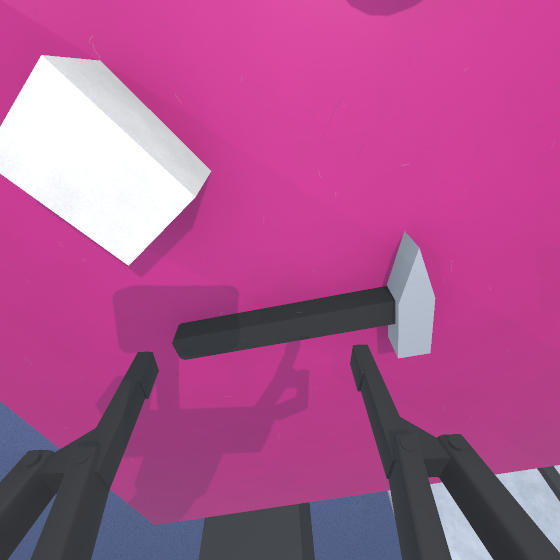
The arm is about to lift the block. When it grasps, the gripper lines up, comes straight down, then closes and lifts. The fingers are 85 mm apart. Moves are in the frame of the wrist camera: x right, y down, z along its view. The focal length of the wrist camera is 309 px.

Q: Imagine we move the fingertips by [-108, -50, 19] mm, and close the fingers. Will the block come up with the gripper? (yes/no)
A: no
